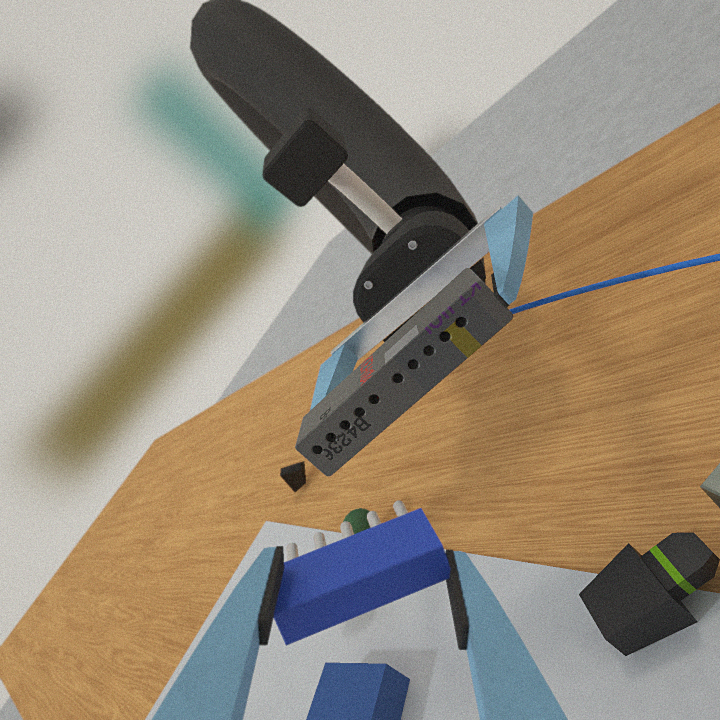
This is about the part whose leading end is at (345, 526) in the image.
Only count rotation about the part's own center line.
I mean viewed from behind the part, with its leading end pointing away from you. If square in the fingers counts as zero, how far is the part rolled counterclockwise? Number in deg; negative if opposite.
19.3
